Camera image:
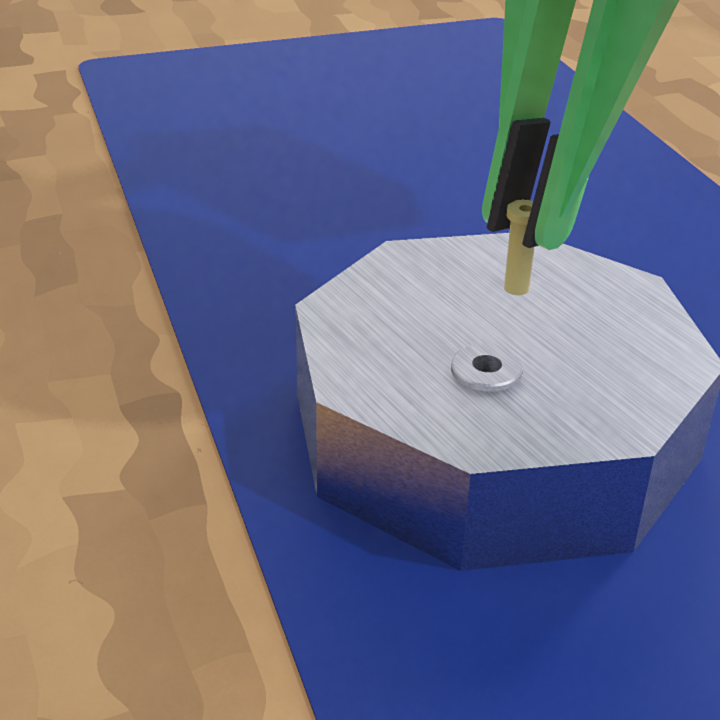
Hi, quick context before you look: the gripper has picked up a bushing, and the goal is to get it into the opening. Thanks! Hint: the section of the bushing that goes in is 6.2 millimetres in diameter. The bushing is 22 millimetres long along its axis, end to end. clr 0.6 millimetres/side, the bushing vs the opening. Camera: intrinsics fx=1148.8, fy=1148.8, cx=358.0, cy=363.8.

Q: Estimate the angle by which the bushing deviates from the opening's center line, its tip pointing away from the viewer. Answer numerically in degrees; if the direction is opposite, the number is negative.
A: 0
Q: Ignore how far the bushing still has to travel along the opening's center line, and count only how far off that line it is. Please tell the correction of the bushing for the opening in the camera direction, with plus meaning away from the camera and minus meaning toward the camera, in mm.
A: -5.4 mm
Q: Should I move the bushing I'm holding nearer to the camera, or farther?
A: I should move it nearer.
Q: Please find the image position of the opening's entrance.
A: x=487, y=363
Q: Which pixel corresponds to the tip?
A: x=516, y=288
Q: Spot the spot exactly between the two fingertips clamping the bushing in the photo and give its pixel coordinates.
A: x=522, y=235
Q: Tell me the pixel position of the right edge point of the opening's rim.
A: x=502, y=365
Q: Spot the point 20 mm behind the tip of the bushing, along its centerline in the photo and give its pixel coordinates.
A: x=525, y=214
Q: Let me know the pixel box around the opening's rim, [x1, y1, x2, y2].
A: [471, 354, 502, 372]
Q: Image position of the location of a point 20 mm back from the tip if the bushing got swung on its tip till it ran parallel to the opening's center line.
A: x=525, y=214
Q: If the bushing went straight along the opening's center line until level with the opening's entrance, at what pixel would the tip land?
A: x=509, y=353
